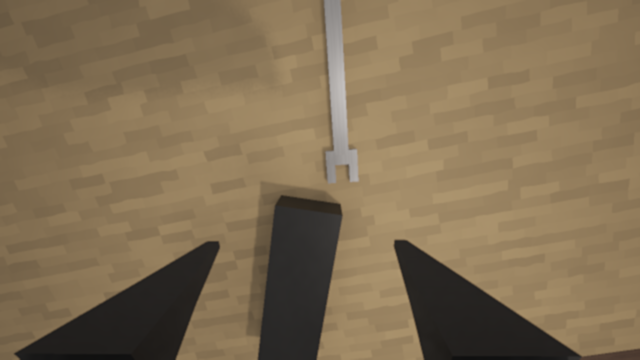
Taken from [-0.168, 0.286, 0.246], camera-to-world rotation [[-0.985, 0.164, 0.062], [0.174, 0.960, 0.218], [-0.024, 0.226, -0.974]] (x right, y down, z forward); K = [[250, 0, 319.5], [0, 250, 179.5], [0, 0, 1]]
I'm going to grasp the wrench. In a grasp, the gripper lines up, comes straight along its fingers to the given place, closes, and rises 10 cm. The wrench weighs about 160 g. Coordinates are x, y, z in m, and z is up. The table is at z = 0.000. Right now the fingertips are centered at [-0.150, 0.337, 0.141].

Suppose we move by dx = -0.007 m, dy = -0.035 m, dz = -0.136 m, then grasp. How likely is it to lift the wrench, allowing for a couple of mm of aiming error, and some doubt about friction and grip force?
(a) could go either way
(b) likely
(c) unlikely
a

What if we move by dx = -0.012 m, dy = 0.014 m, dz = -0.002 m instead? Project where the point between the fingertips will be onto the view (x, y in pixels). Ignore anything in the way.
[335, 264]

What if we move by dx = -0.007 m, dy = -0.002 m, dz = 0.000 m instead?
[319, 237]

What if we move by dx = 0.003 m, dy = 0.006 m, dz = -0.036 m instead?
[307, 223]

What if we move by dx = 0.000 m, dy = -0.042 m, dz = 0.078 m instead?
[187, 233]
